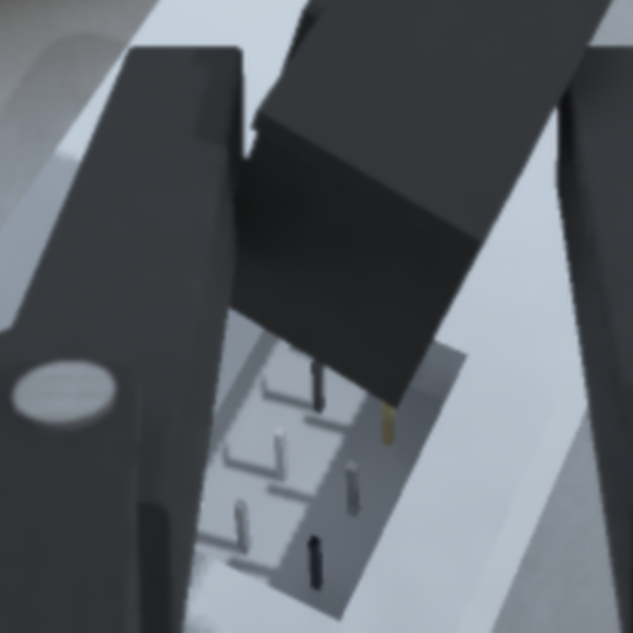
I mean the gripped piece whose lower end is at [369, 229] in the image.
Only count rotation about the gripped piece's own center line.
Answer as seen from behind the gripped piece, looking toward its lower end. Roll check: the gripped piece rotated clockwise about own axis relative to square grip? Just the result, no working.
yes
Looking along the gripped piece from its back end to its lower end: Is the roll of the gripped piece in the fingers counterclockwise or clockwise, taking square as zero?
clockwise
